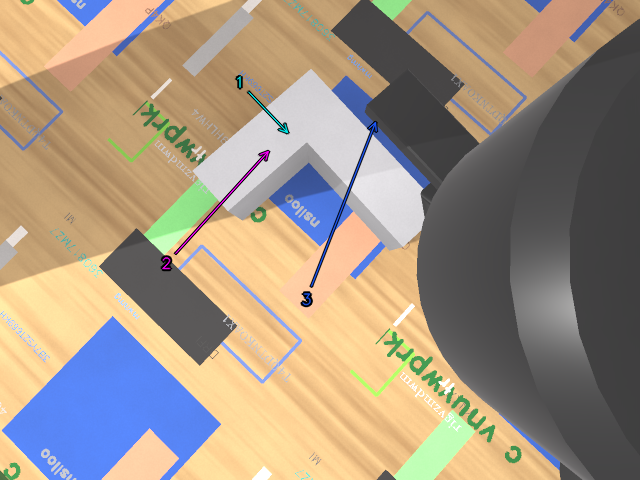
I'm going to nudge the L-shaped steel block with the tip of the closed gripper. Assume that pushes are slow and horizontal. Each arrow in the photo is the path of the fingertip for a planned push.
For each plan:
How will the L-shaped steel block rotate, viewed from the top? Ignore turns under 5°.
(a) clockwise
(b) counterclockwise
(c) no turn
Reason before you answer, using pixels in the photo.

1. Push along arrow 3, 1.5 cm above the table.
Center of mass: (319, 166)
Path: (311, 286) to (375, 122)
Looking along the push, its line passes 1.8 cm right of the center of mass.
Pushing on the right turns it counterclockwise.
Answer: b
